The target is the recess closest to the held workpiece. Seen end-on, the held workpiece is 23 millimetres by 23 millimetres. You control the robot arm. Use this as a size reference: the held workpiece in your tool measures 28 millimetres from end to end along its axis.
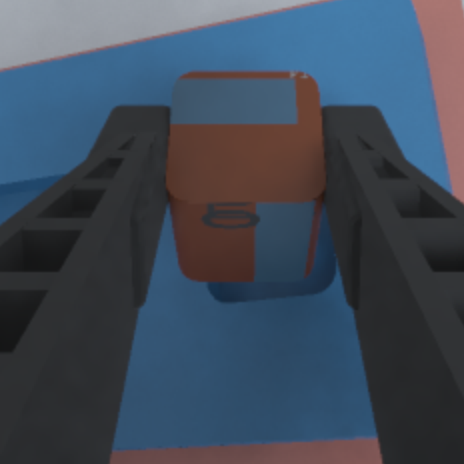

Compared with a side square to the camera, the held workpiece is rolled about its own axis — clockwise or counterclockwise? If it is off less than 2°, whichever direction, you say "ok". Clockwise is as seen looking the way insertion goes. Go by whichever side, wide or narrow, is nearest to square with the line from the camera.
ok
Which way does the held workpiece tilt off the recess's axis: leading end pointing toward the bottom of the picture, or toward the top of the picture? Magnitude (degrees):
11° down
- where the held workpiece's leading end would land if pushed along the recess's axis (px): x=260, y=229
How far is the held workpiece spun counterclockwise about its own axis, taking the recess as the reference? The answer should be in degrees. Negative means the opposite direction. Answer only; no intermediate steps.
0
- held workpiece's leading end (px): x=246, y=217
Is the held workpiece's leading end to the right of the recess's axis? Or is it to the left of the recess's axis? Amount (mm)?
1.3 mm left
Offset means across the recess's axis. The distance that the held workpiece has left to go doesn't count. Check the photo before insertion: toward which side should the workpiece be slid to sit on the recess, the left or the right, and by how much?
The right, 1.3 mm
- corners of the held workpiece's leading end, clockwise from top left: x=184, y=160, x=307, y=160, x=315, y=282, x=176, y=282
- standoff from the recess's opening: 8.2 mm
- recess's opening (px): x=267, y=228
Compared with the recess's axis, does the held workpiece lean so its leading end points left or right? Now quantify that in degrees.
19° left
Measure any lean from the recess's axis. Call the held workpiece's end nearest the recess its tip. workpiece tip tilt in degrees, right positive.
-19
